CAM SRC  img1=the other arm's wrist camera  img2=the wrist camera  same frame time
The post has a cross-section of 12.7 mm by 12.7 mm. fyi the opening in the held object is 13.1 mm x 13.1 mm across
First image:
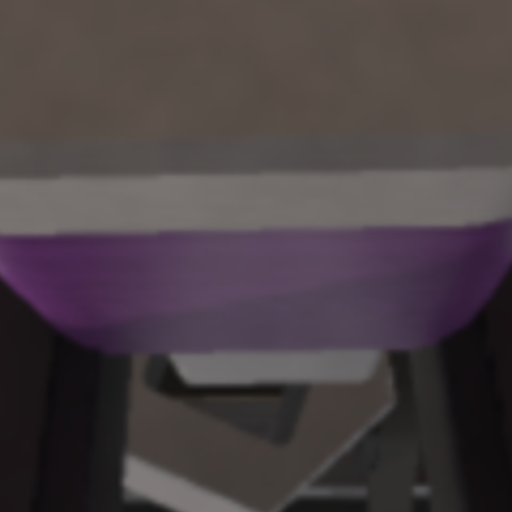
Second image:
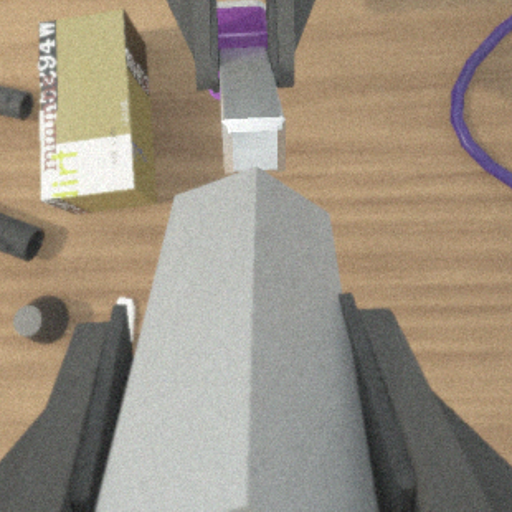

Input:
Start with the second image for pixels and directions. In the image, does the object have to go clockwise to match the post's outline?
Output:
Yes.

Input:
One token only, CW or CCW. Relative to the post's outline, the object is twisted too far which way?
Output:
CCW

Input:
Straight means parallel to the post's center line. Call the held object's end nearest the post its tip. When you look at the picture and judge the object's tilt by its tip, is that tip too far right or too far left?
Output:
The tip is too far right.

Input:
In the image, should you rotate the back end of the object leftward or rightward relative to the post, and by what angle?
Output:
Rightward, 5°
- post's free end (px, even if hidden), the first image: (277, 281)
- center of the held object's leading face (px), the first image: (242, 335)
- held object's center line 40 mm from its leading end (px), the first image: (222, 386)
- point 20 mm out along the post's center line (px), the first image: (280, 321)
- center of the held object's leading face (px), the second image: (247, 239)
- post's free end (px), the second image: (255, 151)
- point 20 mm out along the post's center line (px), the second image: (263, 207)
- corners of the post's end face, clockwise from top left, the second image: (227, 128), (281, 126), (281, 172), (230, 175)
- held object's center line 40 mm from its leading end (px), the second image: (235, 489)
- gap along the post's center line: 28.6 mm
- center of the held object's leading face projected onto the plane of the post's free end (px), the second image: (238, 152)
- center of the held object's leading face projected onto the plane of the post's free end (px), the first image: (228, 281)

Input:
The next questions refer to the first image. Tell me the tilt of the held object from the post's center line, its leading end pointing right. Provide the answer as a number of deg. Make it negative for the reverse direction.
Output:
5

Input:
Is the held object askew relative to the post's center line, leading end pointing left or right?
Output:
right
